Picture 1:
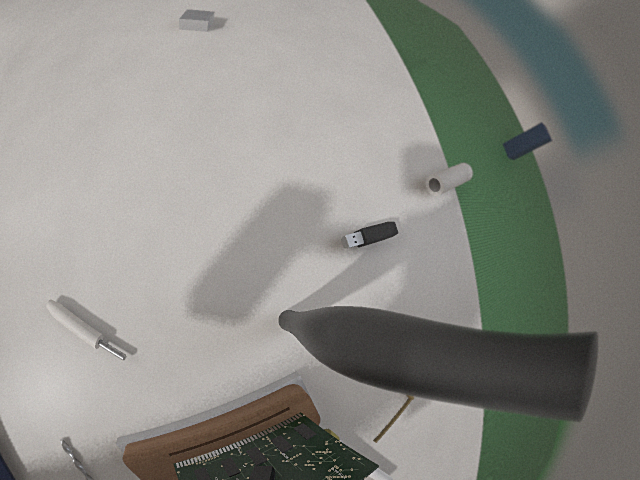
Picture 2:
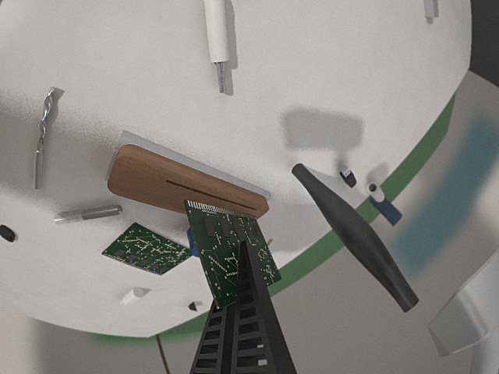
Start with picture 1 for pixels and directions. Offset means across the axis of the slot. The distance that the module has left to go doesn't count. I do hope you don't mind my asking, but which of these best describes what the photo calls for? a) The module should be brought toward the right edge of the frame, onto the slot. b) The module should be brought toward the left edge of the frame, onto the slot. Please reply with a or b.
b

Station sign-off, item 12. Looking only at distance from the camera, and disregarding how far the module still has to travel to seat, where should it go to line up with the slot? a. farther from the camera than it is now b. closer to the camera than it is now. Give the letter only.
a

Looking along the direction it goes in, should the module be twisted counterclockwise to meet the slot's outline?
Yes.

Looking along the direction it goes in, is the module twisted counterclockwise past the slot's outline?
No.

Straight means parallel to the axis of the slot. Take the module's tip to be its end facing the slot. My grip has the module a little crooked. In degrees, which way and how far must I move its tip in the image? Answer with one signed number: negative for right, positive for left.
-12°
